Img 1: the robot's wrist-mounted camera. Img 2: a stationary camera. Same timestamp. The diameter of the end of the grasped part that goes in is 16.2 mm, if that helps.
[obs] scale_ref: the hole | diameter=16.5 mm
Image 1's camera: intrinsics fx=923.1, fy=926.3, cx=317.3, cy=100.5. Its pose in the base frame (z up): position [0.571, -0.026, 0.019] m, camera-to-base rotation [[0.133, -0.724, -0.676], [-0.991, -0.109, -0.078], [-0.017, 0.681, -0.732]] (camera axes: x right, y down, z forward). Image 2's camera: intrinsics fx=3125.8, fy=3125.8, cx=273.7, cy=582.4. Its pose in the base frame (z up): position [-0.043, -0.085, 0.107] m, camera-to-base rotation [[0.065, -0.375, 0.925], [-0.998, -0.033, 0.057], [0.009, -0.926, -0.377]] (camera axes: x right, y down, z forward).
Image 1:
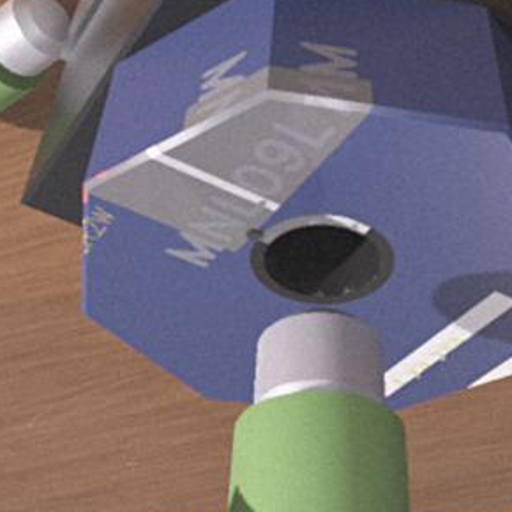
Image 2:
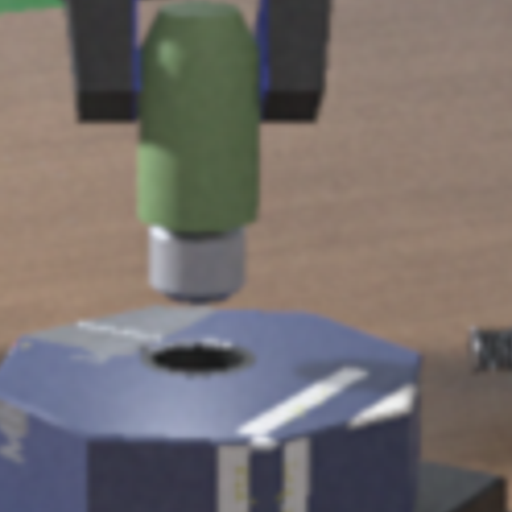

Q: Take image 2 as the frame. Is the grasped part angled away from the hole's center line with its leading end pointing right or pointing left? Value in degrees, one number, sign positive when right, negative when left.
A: 0
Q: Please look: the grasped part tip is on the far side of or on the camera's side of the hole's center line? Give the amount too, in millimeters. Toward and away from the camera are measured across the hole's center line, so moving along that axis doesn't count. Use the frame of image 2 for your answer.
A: 0.0 mm
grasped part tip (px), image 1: (320, 332)
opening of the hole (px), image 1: (322, 261)
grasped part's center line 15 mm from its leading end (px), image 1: (319, 442)
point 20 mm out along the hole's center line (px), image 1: (319, 392)
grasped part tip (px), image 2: (198, 295)
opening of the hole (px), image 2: (198, 358)
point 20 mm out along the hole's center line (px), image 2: (198, 246)
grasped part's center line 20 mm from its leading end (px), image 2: (198, 180)
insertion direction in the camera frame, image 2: [-0.01, 0.93, 0.38]
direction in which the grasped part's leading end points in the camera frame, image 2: [-0.01, 0.93, 0.38]
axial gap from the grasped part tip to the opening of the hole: 11.4 mm
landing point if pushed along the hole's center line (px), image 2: (198, 358)
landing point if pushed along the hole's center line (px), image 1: (322, 261)
